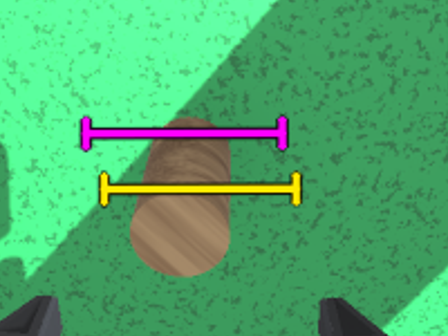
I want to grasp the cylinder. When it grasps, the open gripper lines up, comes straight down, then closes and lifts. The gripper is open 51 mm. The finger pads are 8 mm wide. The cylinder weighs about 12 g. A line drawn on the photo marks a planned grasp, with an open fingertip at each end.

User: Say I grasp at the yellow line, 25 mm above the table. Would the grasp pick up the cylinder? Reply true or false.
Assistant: true
